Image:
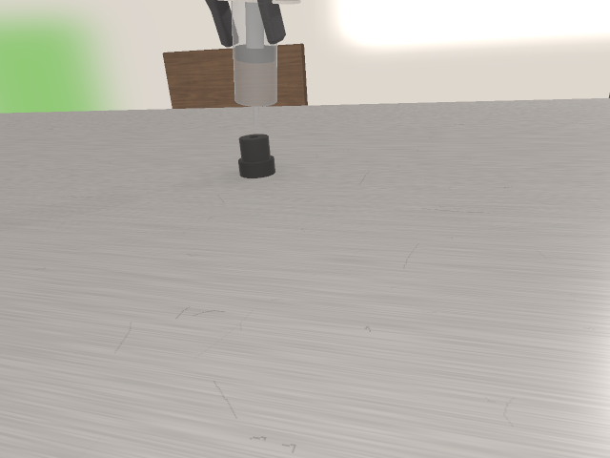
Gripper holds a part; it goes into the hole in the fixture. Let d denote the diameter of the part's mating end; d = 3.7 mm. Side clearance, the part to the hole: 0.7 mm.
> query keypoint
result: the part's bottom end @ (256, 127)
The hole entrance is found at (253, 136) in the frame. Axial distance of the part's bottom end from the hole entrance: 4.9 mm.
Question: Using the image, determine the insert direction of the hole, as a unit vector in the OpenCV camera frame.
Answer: [0.06, 0.92, 0.40]

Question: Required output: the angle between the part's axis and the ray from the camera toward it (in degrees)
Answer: 72

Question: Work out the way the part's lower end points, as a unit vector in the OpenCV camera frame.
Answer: [-0.04, 0.86, 0.51]

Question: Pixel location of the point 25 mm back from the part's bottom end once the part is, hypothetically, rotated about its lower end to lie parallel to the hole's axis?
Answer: (251, 80)

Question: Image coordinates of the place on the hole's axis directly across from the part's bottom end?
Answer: (252, 128)

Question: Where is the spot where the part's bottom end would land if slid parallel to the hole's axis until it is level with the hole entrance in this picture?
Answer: (257, 135)

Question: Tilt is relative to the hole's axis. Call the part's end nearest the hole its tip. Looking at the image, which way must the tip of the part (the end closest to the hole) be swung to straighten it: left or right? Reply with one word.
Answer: right

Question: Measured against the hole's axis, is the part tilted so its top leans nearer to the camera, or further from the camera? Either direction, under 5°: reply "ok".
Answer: Nearer

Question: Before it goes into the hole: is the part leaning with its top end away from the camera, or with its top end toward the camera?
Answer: toward

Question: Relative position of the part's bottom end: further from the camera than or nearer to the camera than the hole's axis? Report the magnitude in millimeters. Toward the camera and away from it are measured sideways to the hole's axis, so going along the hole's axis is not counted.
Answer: Can't tell exactly from this view: probably between 0.0 mm and 13.0 mm further. A closer look or another angle would help.
